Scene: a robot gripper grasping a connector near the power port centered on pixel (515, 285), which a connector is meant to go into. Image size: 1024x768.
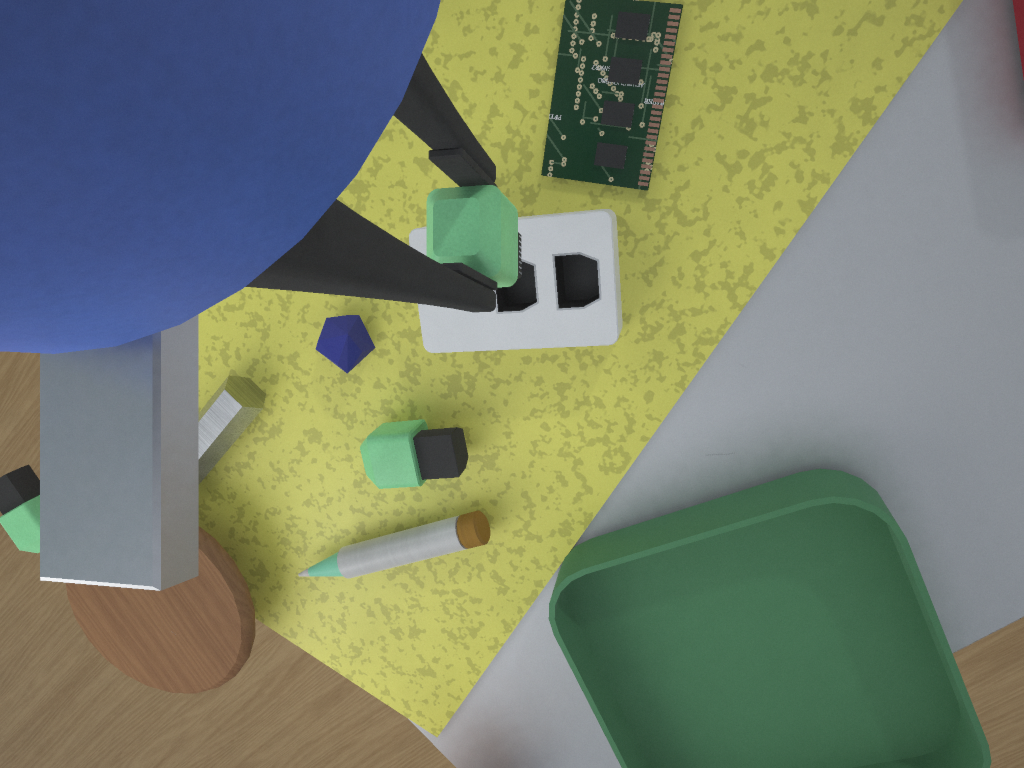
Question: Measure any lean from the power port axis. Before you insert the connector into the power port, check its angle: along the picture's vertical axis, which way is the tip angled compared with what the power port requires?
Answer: Down
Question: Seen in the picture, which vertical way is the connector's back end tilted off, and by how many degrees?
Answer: Up, 16.5°
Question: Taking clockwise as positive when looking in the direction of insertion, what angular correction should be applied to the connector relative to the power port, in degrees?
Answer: -1.8°
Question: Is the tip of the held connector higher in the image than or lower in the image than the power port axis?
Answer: Higher
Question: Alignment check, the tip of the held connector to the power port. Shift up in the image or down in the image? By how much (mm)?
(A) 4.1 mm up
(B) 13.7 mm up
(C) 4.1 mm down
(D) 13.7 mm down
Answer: D
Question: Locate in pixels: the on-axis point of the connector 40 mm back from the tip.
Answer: x=458, y=229
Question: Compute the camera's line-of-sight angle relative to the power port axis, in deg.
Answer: 15.7°
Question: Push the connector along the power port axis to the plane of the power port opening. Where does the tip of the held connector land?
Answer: x=520, y=247
